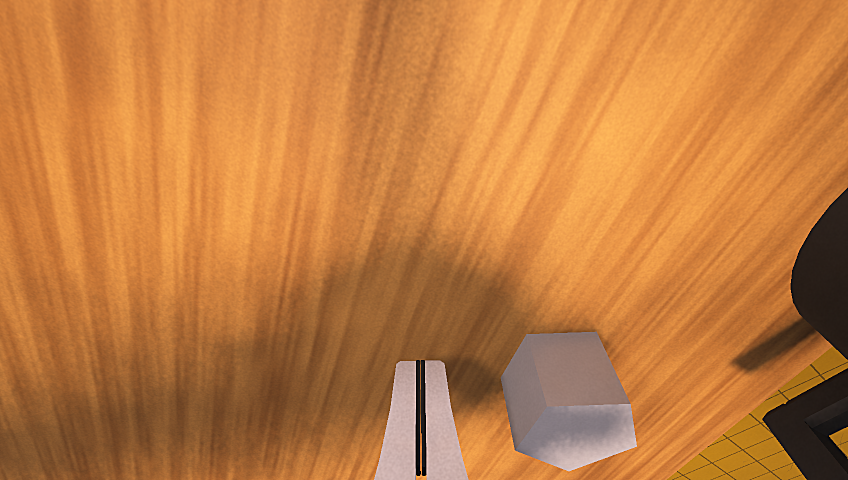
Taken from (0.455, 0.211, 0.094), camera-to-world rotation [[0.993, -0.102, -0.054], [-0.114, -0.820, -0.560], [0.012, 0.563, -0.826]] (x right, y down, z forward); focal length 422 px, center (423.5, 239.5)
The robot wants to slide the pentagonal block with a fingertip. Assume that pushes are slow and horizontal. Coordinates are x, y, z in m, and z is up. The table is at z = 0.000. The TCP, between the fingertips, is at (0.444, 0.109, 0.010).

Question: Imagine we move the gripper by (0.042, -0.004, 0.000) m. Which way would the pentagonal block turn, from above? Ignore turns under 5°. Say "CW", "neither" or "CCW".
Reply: CW

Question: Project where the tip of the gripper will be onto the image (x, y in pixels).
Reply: (561, 361)
